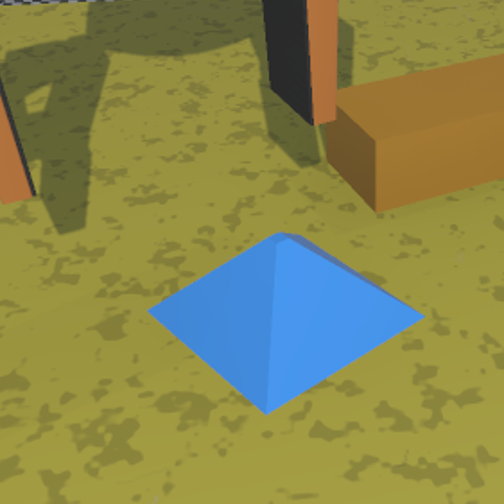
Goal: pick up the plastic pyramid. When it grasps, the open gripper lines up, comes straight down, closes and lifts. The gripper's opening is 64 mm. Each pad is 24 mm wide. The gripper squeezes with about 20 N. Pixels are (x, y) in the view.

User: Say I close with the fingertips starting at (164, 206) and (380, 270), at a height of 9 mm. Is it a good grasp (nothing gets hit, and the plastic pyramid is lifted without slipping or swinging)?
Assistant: No
